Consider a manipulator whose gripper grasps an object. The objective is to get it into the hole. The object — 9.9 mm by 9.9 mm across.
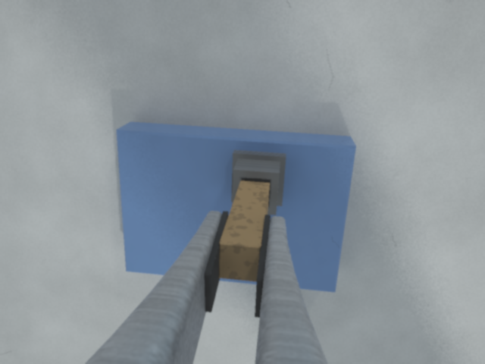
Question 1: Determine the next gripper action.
It's lined up and straight, so slide it straight in.
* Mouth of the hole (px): (255, 192)
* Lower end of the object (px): (254, 195)
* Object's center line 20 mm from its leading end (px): (248, 220)
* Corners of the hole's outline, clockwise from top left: (241, 177), (270, 180), (268, 207), (240, 204)
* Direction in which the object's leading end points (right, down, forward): [0.11, -0.34, 0.93]
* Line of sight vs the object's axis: 23 degrees
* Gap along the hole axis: 2 mm
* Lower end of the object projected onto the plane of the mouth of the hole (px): (254, 192)
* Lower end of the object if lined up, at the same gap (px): (254, 194)
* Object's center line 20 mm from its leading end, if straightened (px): (248, 220)
